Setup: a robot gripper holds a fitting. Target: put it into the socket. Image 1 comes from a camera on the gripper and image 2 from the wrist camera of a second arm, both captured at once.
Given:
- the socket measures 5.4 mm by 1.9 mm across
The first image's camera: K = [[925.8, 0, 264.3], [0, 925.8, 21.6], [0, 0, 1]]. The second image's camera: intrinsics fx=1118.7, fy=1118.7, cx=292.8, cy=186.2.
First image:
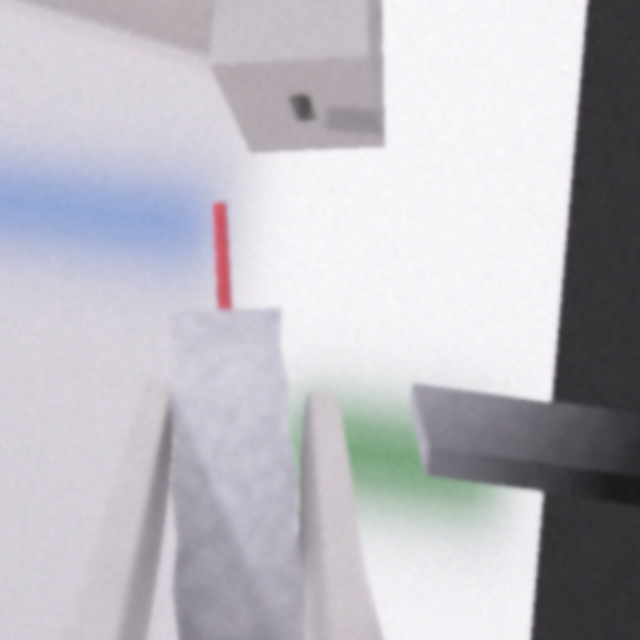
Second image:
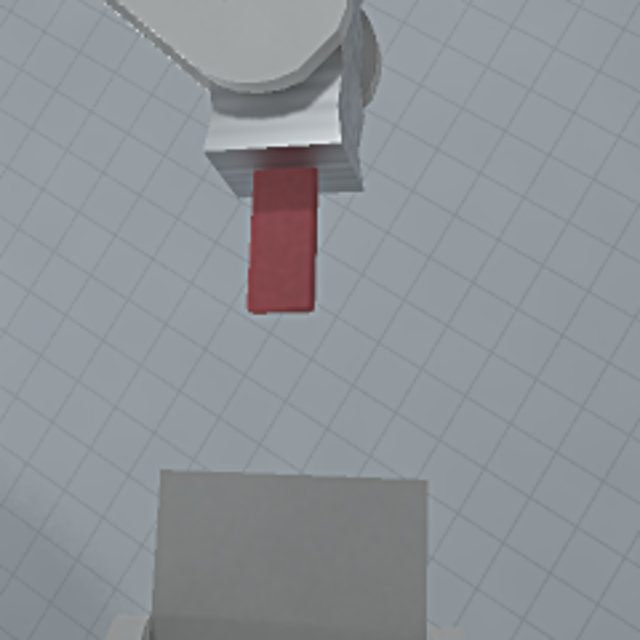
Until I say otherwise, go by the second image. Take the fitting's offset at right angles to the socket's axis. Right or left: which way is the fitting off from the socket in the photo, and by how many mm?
Left, 1 mm

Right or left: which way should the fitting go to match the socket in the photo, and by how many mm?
Right, 1 mm

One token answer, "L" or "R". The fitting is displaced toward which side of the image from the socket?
L

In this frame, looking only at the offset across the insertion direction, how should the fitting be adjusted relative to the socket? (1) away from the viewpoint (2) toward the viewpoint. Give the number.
1

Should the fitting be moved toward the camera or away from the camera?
away from the camera

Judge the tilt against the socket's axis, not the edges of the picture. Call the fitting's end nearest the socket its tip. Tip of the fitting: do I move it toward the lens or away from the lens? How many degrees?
Away from the lens, 7°

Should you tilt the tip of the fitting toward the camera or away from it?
away
